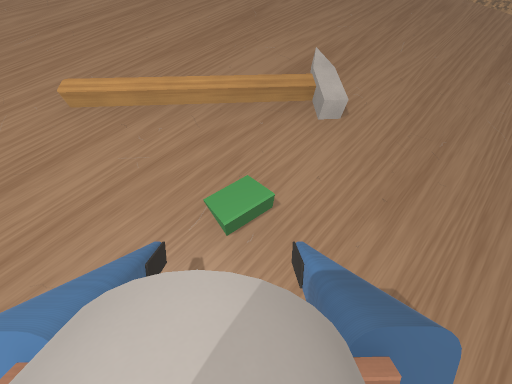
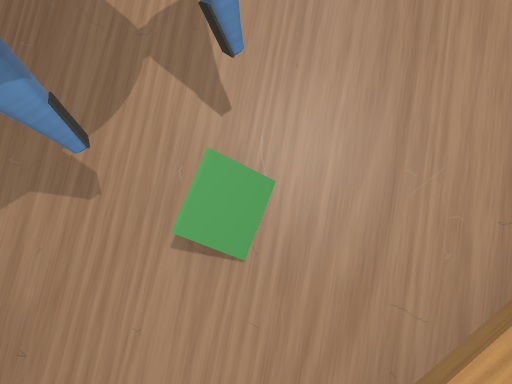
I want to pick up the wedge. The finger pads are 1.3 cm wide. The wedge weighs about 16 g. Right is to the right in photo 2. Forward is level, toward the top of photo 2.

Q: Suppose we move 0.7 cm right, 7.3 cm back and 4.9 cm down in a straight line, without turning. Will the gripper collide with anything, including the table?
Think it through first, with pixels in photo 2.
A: Path of the gripper's tip: (159, 97) to (189, 269)
Height above the table: 4.0 cm to -0.9 cm
After 4.9 cm, a finger hits the wedge at (238, 162).
Answer: Yes.
